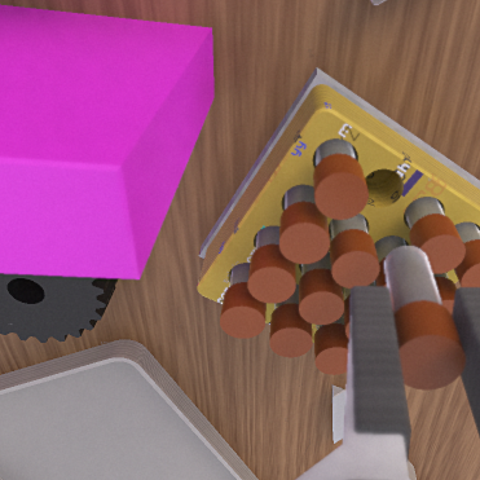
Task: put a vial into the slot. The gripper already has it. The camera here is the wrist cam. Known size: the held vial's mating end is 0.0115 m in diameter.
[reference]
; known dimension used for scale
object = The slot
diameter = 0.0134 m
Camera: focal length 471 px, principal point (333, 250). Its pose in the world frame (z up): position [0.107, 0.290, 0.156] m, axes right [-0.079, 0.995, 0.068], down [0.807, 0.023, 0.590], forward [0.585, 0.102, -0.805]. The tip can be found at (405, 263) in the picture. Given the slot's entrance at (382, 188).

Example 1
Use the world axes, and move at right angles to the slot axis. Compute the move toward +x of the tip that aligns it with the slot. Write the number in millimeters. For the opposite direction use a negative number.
-5
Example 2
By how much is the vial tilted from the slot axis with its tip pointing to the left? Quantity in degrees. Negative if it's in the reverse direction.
-2
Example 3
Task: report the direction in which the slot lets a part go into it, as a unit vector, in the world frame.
[0.00, 0.00, -1.00]
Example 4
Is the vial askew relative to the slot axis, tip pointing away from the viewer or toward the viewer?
away
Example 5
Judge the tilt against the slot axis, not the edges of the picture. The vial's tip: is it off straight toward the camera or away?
Away, by 9°.
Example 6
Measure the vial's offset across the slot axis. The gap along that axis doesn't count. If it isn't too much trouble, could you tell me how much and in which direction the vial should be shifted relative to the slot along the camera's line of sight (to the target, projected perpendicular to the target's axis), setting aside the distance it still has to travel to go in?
6 mm toward the camera
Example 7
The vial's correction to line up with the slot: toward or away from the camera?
Toward
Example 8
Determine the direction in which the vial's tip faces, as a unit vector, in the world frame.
[0.12, 0.10, -0.99]
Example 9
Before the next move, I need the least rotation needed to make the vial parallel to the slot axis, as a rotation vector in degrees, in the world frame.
[-6, 7, 0]
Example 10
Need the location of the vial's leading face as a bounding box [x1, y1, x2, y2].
[386, 245, 425, 279]
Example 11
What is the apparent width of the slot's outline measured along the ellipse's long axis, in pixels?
44 px
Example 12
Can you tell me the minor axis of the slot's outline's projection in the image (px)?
38 px
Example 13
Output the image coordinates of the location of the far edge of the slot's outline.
(387, 206)
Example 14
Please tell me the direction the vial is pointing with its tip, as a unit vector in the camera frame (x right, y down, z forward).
[0.02, -0.48, 0.88]
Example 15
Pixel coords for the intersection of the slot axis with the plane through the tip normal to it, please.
(399, 245)
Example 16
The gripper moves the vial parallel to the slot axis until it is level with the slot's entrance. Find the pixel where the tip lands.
(387, 204)
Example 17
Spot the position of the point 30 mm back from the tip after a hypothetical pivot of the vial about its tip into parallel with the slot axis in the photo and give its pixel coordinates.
(433, 349)
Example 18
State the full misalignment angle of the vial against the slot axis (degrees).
9 degrees
